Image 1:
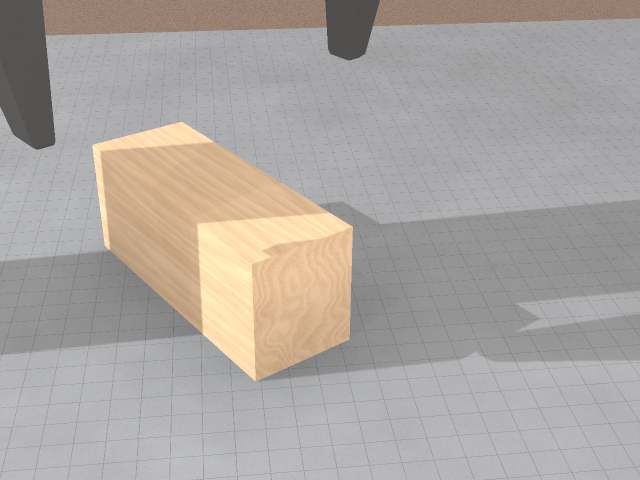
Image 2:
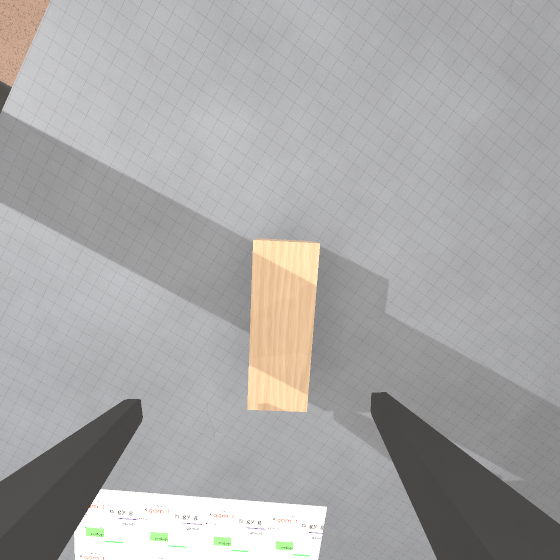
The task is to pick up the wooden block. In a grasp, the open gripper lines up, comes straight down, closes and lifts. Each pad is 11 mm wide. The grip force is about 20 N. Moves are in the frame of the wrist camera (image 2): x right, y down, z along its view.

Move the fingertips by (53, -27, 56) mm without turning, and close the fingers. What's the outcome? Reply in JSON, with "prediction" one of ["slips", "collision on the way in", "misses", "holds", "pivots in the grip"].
{"prediction": "collision on the way in"}

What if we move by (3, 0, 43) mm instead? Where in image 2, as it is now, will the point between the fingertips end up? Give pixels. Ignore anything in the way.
(268, 371)

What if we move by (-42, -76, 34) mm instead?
(188, 243)

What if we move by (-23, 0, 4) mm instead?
(208, 401)

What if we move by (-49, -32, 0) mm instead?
(145, 331)

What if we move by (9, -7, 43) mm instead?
(278, 360)

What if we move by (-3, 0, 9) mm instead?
(252, 396)

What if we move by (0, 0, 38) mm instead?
(262, 374)
